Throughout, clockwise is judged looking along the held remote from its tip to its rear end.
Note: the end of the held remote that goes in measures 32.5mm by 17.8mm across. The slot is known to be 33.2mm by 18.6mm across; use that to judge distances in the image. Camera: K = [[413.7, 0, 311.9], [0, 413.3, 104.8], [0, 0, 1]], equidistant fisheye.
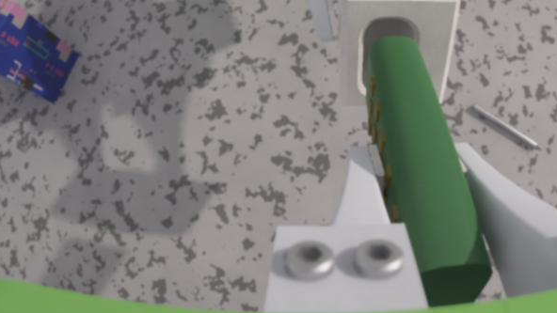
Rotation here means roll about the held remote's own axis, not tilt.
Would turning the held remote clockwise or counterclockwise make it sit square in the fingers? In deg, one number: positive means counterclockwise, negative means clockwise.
0
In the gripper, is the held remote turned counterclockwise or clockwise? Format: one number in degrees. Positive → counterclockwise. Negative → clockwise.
0
